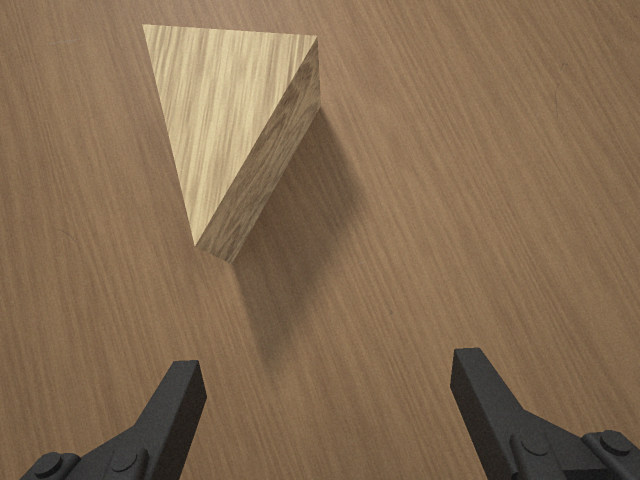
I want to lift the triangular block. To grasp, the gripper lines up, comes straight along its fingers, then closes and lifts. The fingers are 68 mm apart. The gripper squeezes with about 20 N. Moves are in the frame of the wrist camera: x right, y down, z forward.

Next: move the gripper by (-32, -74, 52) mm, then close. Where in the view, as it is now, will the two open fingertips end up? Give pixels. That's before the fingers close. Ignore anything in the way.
(162, 152) and (328, 143)

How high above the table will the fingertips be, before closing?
13 mm

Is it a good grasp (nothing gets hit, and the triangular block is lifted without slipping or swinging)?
Yes

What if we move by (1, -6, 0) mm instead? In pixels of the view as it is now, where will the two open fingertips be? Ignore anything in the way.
(206, 357) and (455, 346)

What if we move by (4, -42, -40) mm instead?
(156, 216) and (557, 195)

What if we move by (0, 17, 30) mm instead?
(228, 397) and (422, 388)

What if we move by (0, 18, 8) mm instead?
(211, 430) and (442, 421)

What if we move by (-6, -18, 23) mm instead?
(206, 302) and (411, 292)
